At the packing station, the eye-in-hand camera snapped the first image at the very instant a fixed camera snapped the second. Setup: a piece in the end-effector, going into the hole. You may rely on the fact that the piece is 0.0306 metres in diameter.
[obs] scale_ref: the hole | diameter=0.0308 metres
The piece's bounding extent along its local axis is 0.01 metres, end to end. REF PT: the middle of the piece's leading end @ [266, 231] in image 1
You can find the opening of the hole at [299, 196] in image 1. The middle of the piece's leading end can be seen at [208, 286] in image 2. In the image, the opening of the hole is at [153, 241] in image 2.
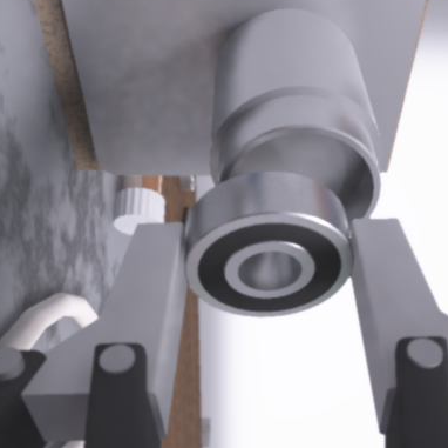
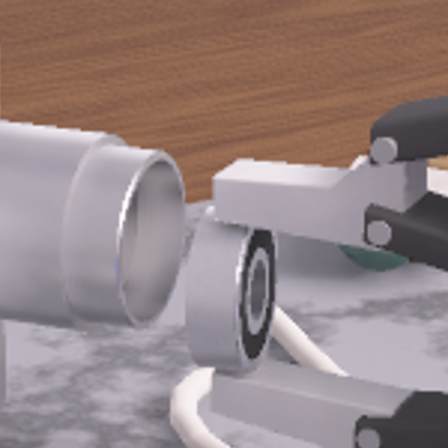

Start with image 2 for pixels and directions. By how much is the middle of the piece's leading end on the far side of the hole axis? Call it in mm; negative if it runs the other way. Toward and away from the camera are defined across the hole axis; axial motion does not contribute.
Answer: +1.6

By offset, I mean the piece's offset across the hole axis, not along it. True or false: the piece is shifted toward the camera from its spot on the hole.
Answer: False

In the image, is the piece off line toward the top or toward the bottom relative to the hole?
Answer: Toward the bottom

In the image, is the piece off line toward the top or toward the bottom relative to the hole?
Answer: Toward the bottom

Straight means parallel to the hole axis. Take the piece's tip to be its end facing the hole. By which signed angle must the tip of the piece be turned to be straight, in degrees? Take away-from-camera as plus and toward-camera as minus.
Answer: +4.1°

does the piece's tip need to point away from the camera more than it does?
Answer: yes
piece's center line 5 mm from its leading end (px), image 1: [268, 251]
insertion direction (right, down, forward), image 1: [-0.03, -0.72, 0.69]
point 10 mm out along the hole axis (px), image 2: [202, 248]
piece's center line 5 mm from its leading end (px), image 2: [233, 288]
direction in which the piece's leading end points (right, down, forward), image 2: [-0.97, -0.09, 0.22]
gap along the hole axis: 11.6 mm
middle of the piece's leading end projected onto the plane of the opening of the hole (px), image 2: [151, 278]
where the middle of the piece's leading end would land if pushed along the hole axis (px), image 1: [264, 193]

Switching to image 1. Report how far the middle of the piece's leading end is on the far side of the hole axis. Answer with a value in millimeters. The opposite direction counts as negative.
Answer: -1.7

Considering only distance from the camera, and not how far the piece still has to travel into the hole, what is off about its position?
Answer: It is too close to the camera
